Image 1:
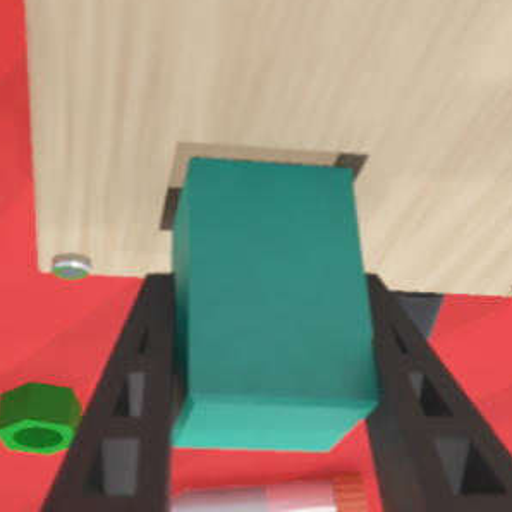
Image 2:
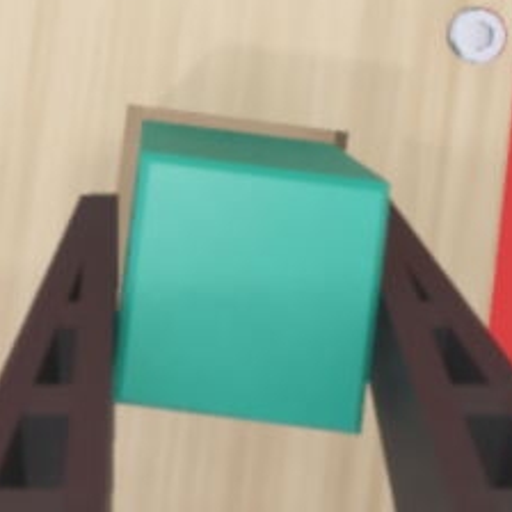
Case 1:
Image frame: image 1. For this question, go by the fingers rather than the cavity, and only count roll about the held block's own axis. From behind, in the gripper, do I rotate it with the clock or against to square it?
against
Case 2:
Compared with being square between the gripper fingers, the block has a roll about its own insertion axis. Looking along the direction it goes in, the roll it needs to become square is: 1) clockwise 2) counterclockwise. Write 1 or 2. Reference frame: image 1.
2
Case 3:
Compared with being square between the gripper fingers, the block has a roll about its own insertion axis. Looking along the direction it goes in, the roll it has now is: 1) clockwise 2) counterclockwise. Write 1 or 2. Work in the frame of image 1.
1
